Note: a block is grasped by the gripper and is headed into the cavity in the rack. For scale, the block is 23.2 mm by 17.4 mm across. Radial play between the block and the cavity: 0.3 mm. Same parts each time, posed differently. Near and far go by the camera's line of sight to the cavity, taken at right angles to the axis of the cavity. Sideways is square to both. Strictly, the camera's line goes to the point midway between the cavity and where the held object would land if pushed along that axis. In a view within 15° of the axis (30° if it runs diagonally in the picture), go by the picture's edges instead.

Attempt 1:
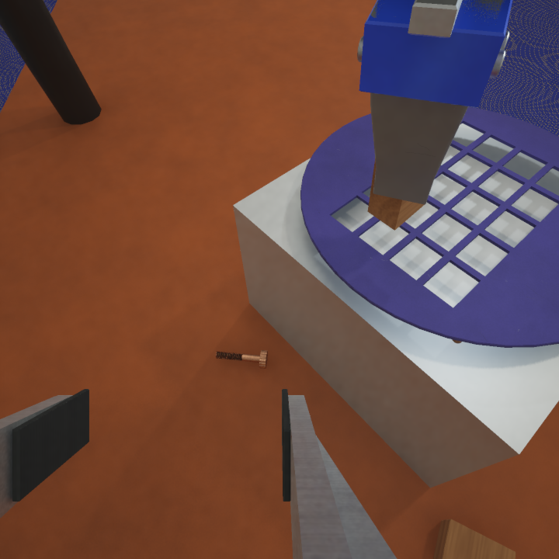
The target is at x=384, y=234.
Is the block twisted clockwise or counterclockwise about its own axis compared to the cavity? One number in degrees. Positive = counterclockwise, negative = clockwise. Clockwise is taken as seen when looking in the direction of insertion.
0
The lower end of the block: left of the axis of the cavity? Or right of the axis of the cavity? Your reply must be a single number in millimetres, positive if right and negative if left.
+1.9
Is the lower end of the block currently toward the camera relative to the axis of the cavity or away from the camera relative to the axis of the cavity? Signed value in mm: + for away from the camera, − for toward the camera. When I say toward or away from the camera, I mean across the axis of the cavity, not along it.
-0.9
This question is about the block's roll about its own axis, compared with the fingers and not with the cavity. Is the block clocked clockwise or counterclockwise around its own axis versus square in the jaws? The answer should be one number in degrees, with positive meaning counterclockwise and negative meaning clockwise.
-27
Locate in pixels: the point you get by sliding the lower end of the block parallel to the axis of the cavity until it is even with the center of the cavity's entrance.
x=387, y=236
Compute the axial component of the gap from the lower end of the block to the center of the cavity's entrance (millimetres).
21.3 mm

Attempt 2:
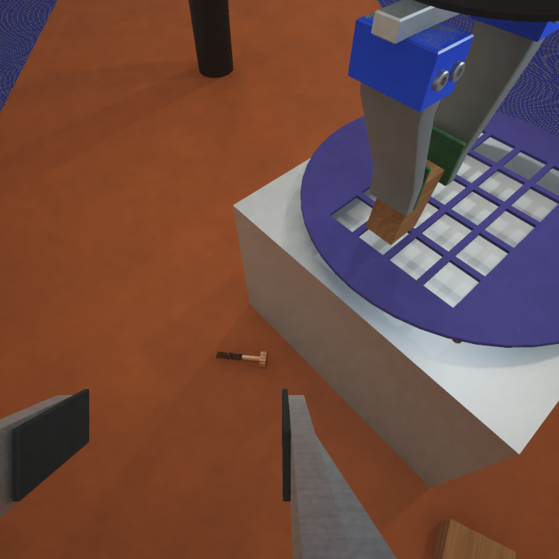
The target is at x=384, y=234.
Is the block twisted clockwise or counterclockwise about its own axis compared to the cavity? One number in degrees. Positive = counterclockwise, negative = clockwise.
+2
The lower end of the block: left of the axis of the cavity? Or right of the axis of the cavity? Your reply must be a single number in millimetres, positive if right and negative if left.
+2.0
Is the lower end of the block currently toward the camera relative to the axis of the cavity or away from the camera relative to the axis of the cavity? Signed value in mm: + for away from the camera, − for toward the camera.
+3.6
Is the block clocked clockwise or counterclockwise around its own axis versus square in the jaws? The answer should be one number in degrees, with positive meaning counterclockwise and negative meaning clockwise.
+2
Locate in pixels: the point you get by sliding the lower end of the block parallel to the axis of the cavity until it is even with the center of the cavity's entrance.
x=389, y=230
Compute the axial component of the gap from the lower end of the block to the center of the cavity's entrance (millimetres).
3.0 mm

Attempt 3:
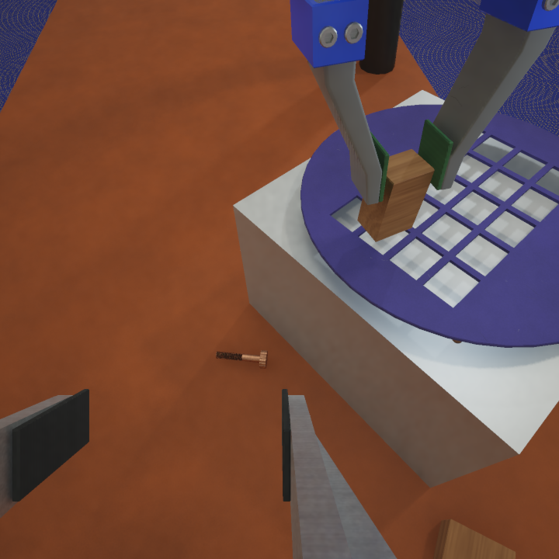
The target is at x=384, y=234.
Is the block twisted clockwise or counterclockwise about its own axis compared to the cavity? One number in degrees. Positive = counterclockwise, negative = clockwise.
-15
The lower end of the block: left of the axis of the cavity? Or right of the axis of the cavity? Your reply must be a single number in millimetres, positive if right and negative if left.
-1.5
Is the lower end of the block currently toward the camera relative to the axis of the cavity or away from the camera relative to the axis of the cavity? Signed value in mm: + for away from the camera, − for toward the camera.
-1.2
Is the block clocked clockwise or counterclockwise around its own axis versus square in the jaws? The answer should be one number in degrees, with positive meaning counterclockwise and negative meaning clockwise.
+13
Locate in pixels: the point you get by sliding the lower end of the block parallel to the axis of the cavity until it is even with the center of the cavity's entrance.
x=381, y=234
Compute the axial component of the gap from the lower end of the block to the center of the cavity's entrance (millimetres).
8.4 mm

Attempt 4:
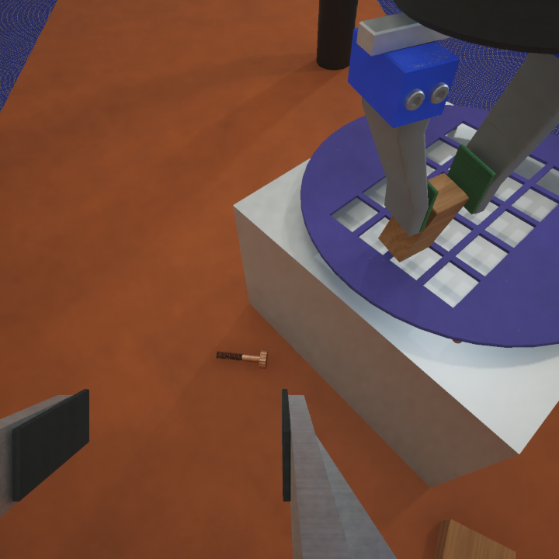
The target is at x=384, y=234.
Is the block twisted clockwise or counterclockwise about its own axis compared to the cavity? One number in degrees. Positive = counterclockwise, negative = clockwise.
-8
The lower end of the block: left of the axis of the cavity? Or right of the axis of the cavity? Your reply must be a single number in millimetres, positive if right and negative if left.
+11.2
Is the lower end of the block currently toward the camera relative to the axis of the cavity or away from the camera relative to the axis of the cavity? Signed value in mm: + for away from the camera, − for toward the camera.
-4.9
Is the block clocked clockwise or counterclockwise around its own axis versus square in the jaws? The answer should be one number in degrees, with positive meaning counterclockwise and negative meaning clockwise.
+11
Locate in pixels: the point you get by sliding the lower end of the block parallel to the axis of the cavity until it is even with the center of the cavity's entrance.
x=402, y=246
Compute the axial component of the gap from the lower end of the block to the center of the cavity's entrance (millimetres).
2.8 mm

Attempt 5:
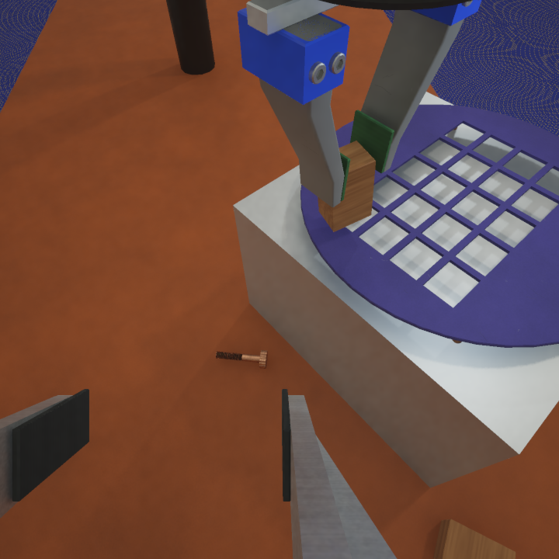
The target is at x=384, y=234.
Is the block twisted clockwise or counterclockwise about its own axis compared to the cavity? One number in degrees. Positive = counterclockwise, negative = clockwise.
-17
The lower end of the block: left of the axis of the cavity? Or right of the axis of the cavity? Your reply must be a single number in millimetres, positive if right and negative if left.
-23.6
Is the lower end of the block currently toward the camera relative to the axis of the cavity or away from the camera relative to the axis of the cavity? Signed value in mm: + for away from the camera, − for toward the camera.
+2.8
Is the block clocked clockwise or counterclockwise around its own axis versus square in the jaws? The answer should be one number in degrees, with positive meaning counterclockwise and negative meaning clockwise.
-18
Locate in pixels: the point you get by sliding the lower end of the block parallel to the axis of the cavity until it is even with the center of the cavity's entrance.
x=343, y=222
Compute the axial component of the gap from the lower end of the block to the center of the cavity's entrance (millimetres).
6.7 mm

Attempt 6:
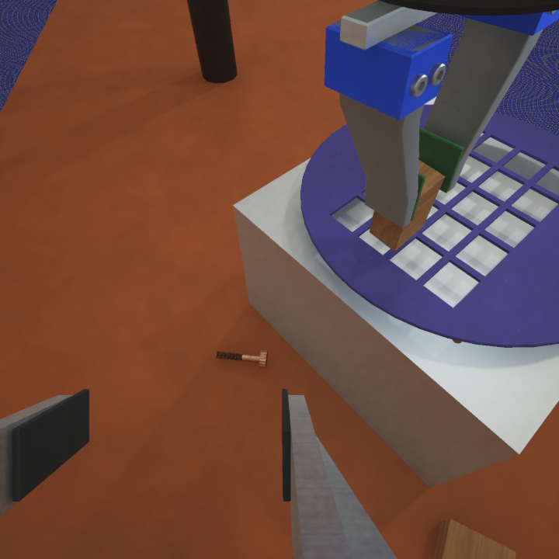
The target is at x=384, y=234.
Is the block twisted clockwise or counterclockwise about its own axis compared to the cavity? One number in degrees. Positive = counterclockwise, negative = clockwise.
0
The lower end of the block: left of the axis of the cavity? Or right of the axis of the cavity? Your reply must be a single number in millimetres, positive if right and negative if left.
+5.3
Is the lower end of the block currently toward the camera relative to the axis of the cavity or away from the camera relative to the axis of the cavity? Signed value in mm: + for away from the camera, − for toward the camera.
-1.6
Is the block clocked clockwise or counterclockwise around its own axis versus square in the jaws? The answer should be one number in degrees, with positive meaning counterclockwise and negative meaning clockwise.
0
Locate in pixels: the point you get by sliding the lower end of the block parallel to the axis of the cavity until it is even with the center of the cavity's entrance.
x=393, y=238
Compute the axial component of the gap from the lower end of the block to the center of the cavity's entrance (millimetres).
7.6 mm

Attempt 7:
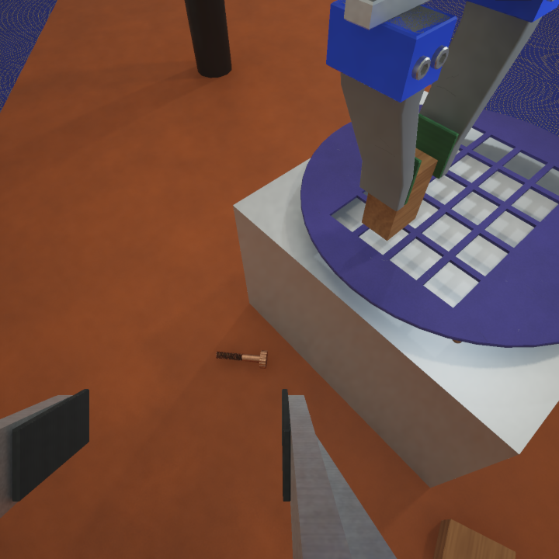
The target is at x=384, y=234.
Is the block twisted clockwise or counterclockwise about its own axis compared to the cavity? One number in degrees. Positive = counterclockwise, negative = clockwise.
0
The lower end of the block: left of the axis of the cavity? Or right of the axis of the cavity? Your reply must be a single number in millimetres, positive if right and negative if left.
0.0
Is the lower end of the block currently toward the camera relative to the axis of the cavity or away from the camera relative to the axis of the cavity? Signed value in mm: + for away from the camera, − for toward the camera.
0.0
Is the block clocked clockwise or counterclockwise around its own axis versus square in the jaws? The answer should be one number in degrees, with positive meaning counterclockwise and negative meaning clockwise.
0
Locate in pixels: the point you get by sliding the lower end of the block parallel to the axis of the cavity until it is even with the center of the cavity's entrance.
x=384, y=234
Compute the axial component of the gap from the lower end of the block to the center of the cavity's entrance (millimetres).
10.5 mm
